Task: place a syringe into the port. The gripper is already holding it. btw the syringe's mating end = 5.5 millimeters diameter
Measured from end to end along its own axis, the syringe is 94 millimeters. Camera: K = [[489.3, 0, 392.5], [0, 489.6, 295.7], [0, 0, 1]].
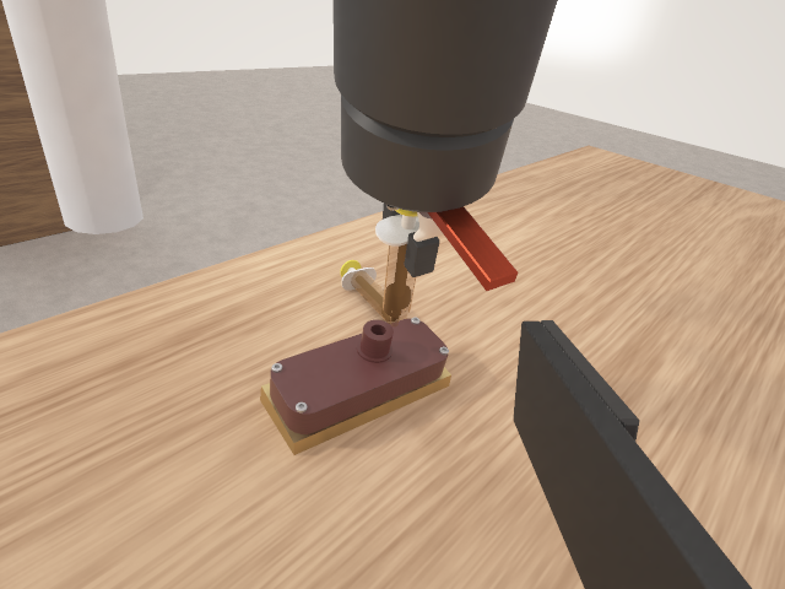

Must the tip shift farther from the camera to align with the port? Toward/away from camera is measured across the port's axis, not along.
No
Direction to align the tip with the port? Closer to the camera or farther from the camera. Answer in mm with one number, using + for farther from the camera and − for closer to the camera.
-5.6
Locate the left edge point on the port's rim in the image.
(370, 328)
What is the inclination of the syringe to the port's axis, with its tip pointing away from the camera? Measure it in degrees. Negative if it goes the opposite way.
13
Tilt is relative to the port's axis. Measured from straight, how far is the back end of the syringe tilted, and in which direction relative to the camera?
13°, toward the camera
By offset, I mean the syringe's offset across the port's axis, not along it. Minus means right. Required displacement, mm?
8.4 mm
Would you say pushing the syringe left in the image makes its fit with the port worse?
No
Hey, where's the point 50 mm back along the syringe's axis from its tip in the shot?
(402, 266)
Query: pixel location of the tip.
(394, 324)
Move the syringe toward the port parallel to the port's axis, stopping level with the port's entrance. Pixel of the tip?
(393, 326)
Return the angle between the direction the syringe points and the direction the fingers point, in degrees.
0°
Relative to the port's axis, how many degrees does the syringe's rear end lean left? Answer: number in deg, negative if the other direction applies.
3
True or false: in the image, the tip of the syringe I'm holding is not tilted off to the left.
True
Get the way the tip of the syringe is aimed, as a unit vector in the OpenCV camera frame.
[-0.08, 0.63, 0.77]
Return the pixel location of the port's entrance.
(378, 329)
